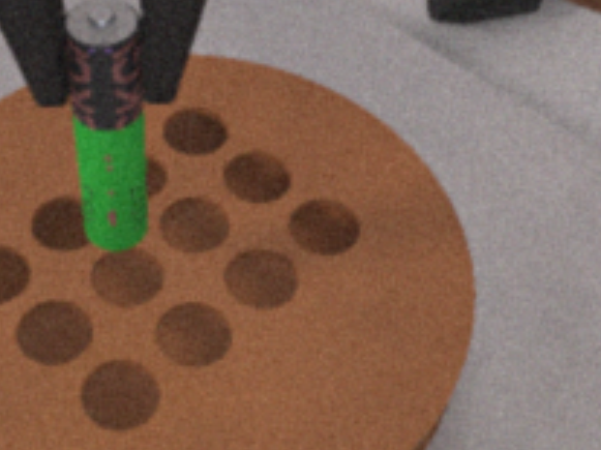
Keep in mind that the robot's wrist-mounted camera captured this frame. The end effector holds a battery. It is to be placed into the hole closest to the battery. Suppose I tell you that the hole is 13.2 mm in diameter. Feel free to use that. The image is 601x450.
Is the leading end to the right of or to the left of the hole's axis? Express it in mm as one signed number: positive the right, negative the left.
-1

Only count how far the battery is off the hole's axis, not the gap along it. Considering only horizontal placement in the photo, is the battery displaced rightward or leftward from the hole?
It's displaced leftward.

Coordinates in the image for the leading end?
(116, 227)

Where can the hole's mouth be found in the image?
(127, 276)

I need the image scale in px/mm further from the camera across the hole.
4.6

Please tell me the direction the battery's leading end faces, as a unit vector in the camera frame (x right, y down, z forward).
[0.02, 0.63, 0.78]

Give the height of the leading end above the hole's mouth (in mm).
15 mm

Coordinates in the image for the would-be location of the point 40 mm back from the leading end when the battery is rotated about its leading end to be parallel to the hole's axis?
(103, 44)

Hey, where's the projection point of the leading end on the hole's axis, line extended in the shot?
(123, 224)

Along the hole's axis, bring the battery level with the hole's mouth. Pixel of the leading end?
(120, 278)
